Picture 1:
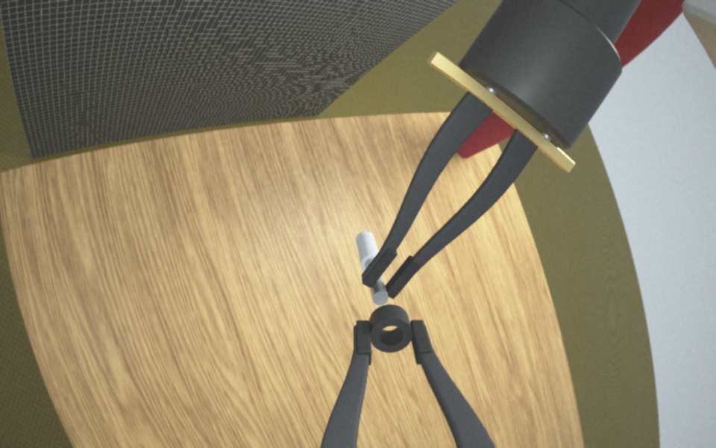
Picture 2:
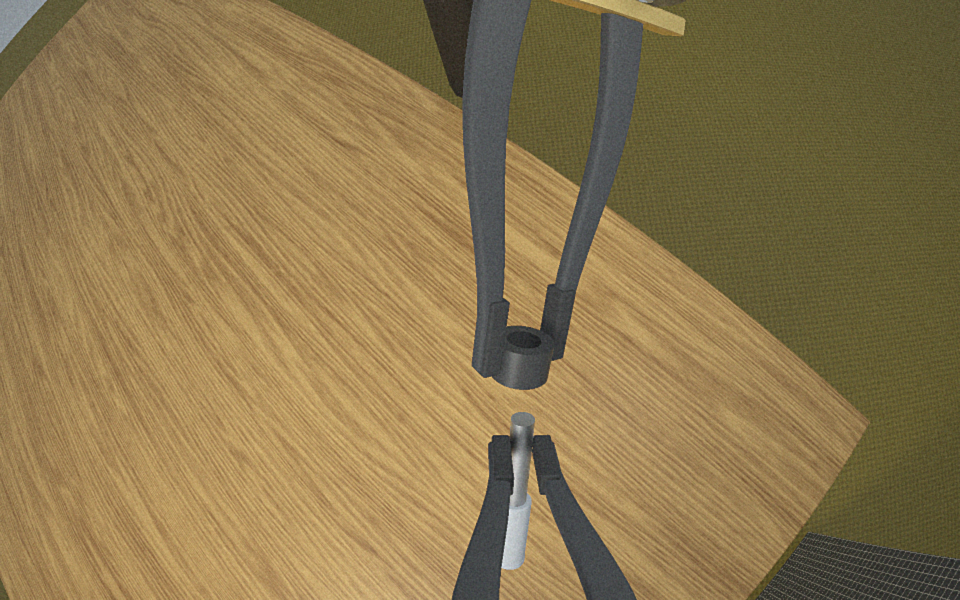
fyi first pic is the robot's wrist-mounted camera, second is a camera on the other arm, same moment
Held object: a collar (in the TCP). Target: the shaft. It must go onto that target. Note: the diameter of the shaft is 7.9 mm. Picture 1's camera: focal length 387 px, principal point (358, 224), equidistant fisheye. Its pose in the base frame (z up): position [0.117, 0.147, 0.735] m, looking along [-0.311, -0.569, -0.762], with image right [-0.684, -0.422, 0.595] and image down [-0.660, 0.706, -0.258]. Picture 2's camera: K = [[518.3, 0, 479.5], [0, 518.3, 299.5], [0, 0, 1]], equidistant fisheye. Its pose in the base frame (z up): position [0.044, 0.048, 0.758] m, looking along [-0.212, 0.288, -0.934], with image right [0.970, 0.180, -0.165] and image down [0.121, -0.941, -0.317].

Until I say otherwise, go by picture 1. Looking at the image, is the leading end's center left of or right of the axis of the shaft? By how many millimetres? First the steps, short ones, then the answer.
Leading end at (388, 321), shaft at (380, 298)
Gap along the axis ≈ 17.0 mm
Pushed straight on, it lands at (383, 301)
Its miss has a component of 2.4 px right
Scale that way ≈ 2.02 px/mm
Offset = 2.4 / 2.02 = 1.2 mm
Answer: Right, 1.2 mm
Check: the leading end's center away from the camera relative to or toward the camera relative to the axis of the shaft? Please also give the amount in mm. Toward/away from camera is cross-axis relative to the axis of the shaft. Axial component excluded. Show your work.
Picture 1: leading end at (388, 321), shaft at (380, 298)
Picture 2: leading end at (518, 373), shaft at (522, 419)
Let g be the gap along the axis, d the offset away from picture 1's camera, and s the offset to the right in picture 1
s ≈ 1.2 mm
In picture 1 it looks 11.1 mm out along the axis: 0.54 g + 0.84 d = 11.1
In picture 2 it looks 13.8 mm out along the axis: 0.8 g + 0.36 d - 0.49 s = 13.8
Solving: g = 16.9 mm, d = 2.3 mm
Answer: Away, 2.3 mm
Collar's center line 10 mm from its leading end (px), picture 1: (390, 333)
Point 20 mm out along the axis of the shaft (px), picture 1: (386, 321)
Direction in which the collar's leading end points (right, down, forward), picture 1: [-0.01, -0.32, 0.95]
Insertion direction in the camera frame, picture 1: [-0.09, -0.35, 0.93]
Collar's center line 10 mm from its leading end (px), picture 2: (523, 345)
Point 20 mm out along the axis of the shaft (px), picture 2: (527, 367)
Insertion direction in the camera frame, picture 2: [-0.02, 0.91, 0.41]
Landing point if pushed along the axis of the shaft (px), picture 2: (515, 417)
